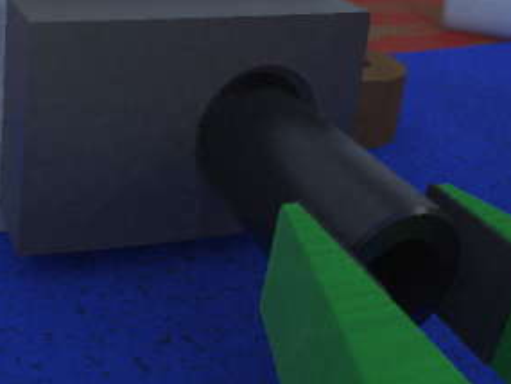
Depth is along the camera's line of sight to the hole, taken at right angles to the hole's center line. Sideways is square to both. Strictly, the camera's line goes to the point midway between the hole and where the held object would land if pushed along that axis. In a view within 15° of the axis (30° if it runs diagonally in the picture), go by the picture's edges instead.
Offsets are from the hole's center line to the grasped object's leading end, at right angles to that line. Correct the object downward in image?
No

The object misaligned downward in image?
Yes

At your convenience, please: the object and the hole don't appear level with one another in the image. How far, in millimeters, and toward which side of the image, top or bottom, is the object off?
Toward the bottom, 1.9 mm

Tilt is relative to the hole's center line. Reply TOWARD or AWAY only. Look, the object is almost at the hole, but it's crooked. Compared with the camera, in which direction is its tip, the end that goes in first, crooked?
AWAY

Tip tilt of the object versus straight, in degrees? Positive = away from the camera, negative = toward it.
+3.4°
